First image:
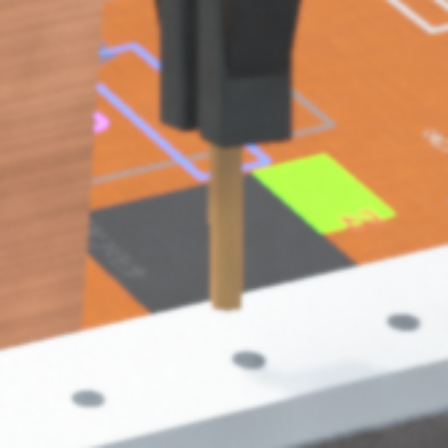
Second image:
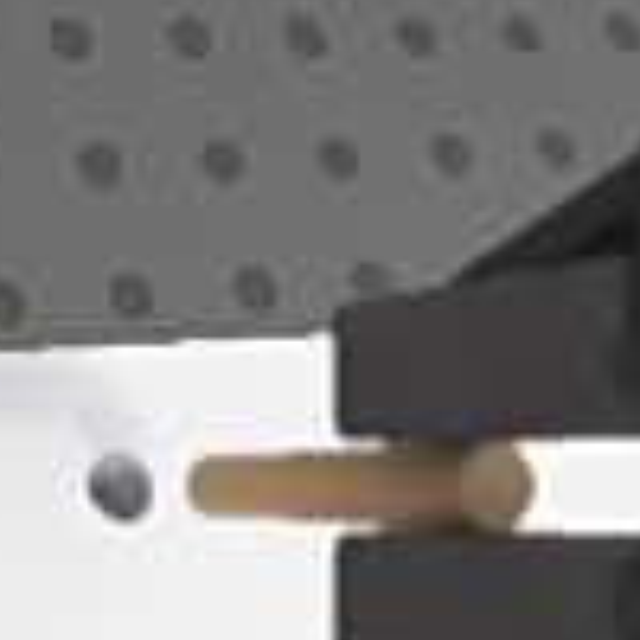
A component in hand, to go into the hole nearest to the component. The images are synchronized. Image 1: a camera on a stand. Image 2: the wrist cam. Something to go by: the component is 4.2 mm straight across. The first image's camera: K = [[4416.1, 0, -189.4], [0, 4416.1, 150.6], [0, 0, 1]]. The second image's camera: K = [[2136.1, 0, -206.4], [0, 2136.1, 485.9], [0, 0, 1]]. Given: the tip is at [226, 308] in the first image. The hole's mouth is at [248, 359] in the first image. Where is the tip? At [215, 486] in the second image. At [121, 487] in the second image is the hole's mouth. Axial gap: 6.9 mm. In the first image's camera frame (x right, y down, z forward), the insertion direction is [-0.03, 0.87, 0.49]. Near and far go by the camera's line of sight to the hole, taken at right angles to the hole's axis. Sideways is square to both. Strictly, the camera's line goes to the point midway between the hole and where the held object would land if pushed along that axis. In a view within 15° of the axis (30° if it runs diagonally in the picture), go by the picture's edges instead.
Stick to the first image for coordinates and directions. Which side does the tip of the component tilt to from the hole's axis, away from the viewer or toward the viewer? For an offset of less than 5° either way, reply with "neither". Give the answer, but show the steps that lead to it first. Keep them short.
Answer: If it were straight, the component would be seen about 59° from end-on
It's seen about 76° from end-on
Its rear end leans 76 - 59 = 17° away from the viewer, so its tip points toward the viewer
=> Toward
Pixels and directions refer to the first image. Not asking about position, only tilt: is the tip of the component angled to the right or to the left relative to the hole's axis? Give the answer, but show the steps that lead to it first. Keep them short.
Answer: Tip at [226, 308]
10 mm back along its center line: [226, 230]
If it were straight, that would be at [232, 240]
The difference has a component of 7.1 px to the left
At about 8.04 px/mm, that's 7.1 / 8.04 = 0.9 mm
Its rear end leans asin(0.9 / 10) = 5° that way, so its tip points to the right
=> Right
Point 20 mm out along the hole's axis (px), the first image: [260, 223]
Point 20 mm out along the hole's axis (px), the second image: [284, 375]
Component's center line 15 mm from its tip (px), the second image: [341, 486]
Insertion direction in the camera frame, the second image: [-0.31, 0.31, 0.90]
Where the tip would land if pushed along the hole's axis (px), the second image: [162, 520]
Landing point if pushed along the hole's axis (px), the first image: [223, 354]
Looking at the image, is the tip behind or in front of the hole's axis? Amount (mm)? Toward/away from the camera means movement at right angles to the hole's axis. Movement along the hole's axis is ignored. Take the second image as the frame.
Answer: 1.2 mm behind
